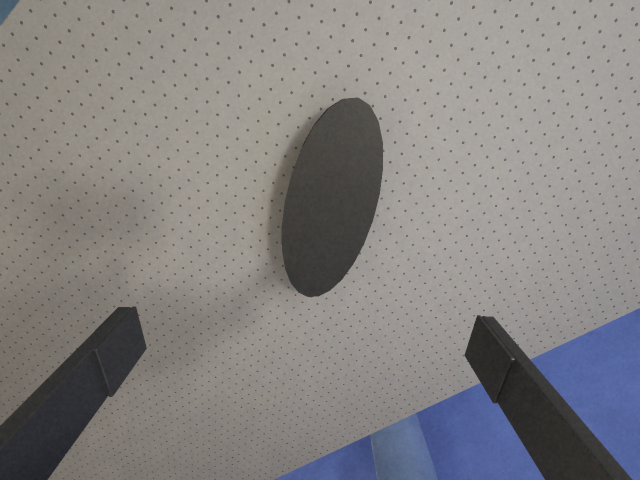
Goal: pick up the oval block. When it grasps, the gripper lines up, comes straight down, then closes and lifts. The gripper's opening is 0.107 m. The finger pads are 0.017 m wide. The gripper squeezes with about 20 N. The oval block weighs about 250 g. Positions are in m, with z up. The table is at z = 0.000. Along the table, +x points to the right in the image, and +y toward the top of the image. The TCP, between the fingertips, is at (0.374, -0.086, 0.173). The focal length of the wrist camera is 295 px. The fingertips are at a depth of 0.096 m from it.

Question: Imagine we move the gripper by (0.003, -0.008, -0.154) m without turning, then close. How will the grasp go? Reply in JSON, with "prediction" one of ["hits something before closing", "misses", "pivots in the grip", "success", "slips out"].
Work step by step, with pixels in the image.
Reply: Open fingertips: (250, 206) and (382, 211)
Their height above the table: 0.019 m
Way in: clear.
The fingers overlap it by 0.012 m from their tips.
Width at the pads: 0.071 m
Once gripped, the pads press on it about 5° from head-on.
Weight: about 250 g
Center of mass: (328, 205), 0.003 m horizontally from the middle of where it's gripped
The pads can hold that.
Answer: {"prediction": "success"}

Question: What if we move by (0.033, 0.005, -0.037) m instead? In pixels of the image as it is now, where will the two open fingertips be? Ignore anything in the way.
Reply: (263, 260) and (507, 267)

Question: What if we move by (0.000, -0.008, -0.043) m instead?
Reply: (195, 278) and (423, 285)
